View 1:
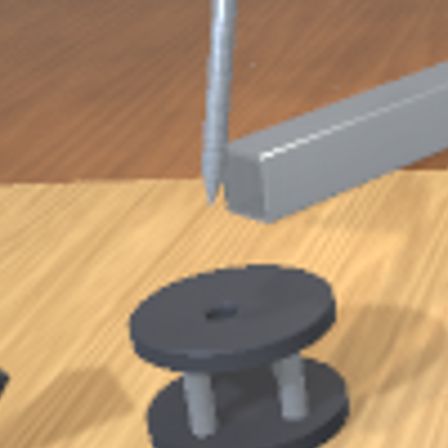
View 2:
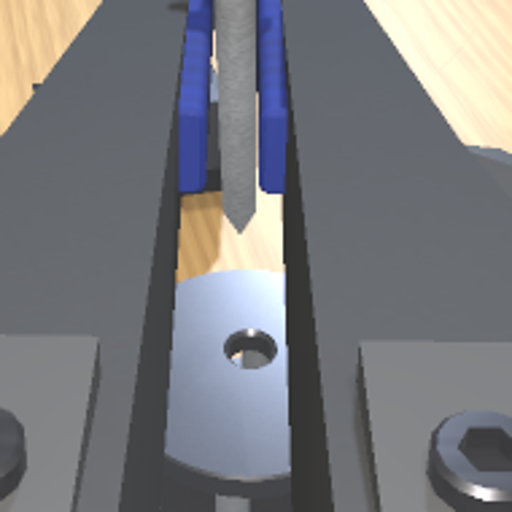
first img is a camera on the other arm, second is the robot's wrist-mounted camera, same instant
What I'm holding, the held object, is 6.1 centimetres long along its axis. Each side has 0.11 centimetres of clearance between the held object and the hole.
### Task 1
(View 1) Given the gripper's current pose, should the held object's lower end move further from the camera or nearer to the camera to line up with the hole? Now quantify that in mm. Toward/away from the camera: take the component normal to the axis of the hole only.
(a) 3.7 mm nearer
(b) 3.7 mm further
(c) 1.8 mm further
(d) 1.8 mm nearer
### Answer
c

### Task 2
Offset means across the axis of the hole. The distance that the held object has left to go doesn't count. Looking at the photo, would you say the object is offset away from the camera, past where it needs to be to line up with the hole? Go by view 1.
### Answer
No

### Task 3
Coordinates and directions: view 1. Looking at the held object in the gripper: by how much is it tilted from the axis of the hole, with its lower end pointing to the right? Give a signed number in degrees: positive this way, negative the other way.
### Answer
-13

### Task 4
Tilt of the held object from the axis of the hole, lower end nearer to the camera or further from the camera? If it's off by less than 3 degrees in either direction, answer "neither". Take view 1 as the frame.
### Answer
nearer

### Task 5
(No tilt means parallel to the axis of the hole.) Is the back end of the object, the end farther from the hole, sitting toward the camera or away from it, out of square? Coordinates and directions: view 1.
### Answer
Away from it
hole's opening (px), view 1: (221, 311)
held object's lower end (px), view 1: (211, 205)
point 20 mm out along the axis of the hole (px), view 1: (205, 216)
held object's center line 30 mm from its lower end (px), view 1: (222, 46)
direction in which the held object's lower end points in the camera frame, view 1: [-0.07, 1.00, 0.04]
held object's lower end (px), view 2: (240, 231)
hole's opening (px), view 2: (250, 348)
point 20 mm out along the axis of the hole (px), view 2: (254, 249)
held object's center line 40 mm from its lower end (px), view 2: (236, 60)
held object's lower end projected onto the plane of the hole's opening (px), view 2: (236, 345)
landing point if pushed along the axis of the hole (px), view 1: (228, 314)
